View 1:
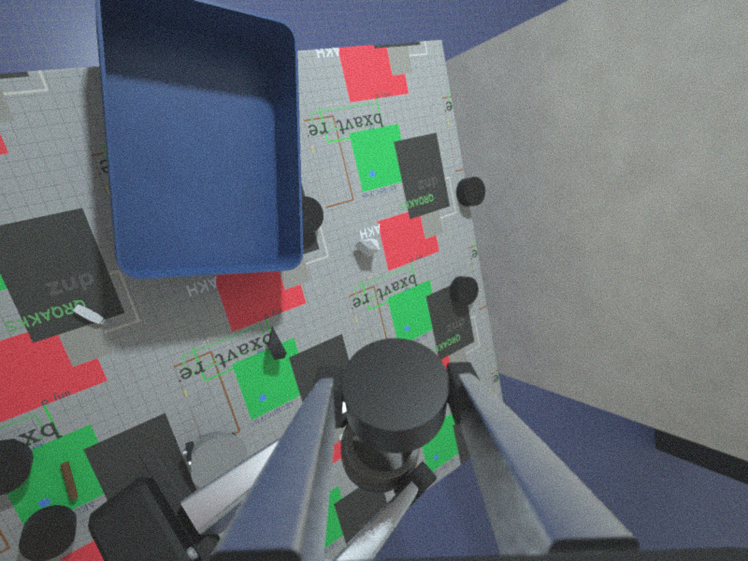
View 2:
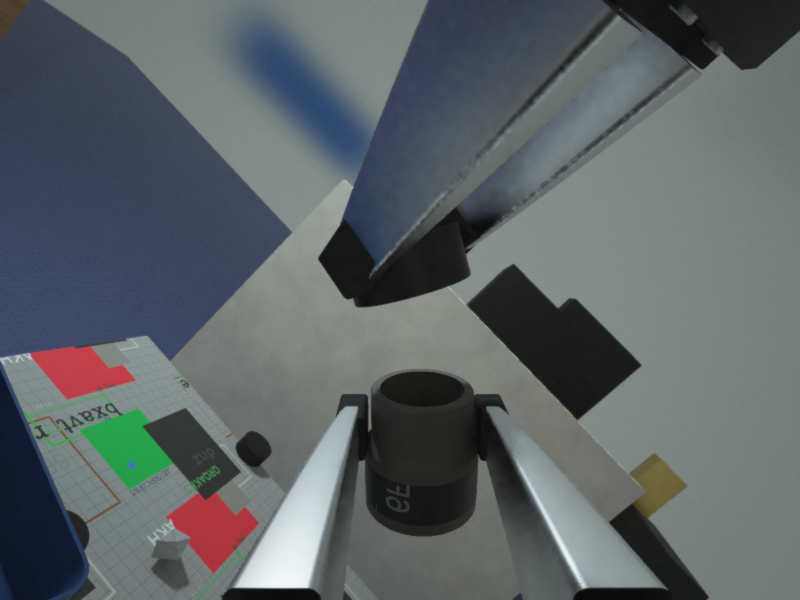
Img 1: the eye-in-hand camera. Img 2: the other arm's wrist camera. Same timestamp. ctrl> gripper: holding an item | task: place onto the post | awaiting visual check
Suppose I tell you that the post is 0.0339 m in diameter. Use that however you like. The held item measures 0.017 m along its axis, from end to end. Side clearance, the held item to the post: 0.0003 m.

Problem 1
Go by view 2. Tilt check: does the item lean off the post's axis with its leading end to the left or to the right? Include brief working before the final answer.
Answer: Leading end at x=412, y=289
10 mm back along its center line: x=404, y=260
If it were straight, that would be at x=412, y=259
The difference has a component of 8.5 px to the left
At about 3.1 px/mm, that's 8.5 / 3.1 = 2.7 mm
Its tail end leans asin(2.7 / 10) = 16° that way, so its leading end points to the right
So: right
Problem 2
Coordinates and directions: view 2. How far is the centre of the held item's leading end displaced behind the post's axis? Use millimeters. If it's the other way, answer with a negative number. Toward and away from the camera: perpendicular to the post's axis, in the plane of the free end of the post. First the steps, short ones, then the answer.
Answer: Leading end at x=412, y=289, post at x=422, y=387
Gap along the axis ≈ 31.6 mm
Pushed straight on, it lands at x=411, y=380
Its miss has a component of 7.3 px away from the viewer
Scale that way ≈ 1.22 px/mm
Offset = 7.3 / 1.22 = 6.0 mm
So: +6.0
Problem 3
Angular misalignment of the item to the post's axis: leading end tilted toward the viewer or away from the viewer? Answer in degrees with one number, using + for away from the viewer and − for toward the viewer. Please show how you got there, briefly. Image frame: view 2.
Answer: Leading end at x=412, y=289
10 mm back along its center line: x=404, y=260
If it were straight, that would be at x=412, y=259
The difference has a component of 0.4 px away from the viewer
At about 0.47 px/mm, that's 0.4 / 0.47 = 0.9 mm
Its tail end leans asin(0.9 / 10) = 5° that way, so its leading end points toward the viewer
So: -5
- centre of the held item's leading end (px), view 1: x=395, y=405
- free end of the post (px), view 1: x=383, y=437
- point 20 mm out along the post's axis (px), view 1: x=387, y=428
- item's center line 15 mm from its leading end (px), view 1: x=395, y=383
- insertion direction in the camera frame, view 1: [-0.05, 0.50, 0.86]
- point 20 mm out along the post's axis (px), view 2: x=422, y=329
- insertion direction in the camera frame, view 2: [0.00, 0.97, 0.24]
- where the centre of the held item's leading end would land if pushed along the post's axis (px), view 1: x=388, y=423
